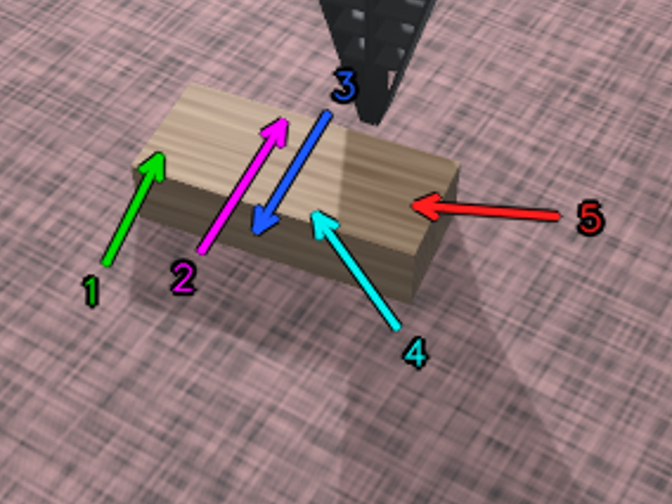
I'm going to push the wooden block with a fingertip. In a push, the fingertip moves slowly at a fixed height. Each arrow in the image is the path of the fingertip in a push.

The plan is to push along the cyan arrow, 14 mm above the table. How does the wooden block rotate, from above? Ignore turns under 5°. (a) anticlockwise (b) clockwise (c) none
a
